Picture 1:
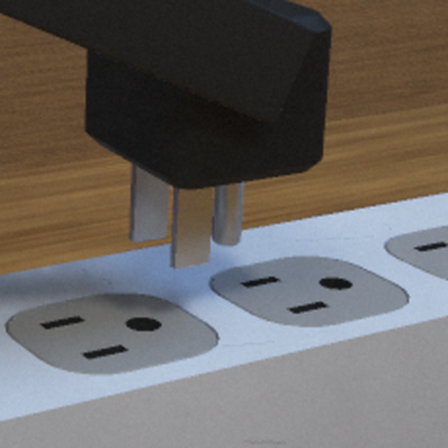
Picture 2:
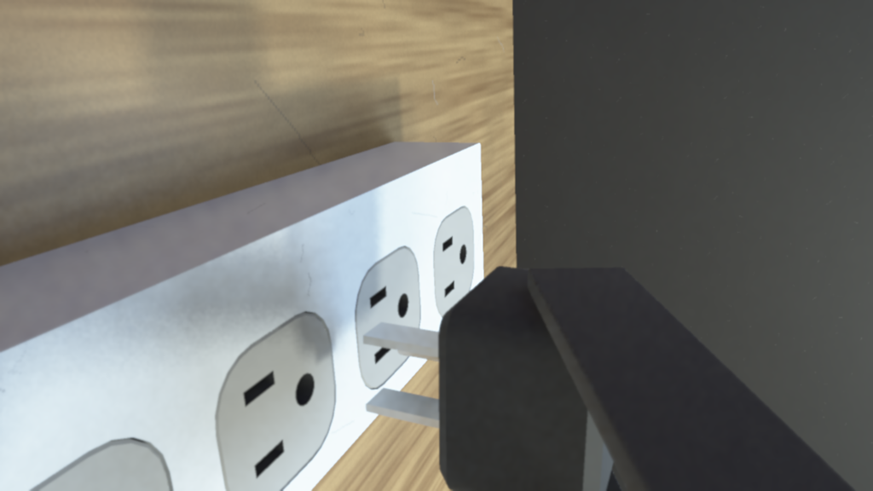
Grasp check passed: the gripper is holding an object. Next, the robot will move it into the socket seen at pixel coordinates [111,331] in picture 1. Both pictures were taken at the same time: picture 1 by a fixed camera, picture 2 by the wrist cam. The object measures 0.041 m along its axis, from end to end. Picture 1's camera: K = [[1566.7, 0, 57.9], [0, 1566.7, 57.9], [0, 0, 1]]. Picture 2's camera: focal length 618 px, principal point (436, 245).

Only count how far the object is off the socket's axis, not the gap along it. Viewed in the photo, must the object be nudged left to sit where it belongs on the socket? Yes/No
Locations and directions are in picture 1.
Yes
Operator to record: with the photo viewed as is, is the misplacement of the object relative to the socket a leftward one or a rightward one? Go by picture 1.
Rightward
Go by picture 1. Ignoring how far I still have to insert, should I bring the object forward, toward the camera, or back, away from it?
I should bring it forward.
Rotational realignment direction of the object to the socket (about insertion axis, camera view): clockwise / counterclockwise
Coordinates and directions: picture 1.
counterclockwise
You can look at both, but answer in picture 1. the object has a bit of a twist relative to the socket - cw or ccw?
cw
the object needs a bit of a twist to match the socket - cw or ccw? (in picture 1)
ccw
